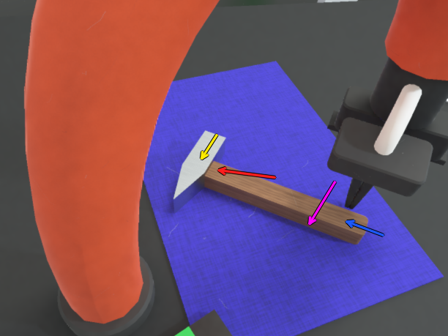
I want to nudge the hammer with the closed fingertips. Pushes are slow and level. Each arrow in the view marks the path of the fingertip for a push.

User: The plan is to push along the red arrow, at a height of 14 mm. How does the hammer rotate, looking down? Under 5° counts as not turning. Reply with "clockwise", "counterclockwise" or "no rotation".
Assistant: clockwise
